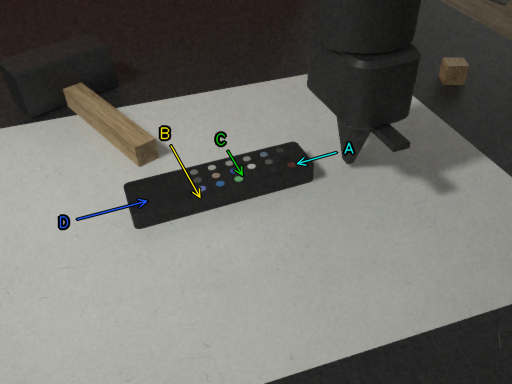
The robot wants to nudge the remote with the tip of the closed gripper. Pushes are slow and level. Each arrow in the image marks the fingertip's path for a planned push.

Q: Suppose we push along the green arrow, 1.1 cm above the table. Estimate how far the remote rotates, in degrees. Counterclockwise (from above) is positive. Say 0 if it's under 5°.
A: -18
